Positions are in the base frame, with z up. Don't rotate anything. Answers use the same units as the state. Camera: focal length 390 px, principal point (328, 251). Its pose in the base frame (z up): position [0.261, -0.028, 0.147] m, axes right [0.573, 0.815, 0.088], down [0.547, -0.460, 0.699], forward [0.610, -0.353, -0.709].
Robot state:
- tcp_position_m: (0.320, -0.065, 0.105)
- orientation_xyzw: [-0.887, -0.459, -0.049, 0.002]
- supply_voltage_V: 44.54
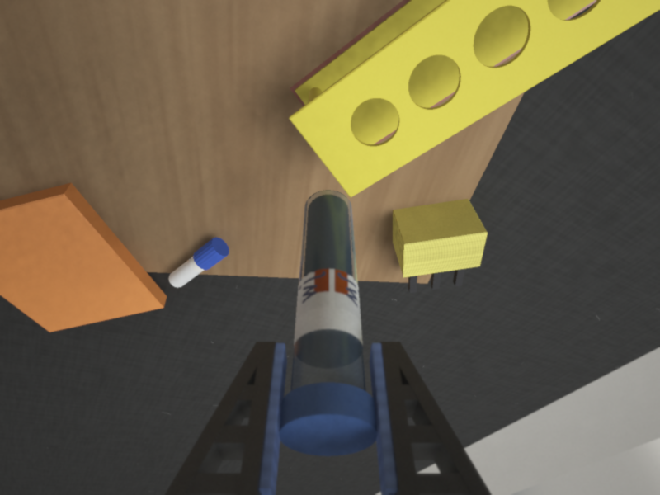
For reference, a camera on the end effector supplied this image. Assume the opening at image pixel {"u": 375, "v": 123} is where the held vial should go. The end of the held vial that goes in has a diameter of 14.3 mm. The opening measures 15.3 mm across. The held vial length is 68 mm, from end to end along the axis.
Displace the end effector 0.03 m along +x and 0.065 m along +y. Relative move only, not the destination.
(0.030, 0.065, 0.000)
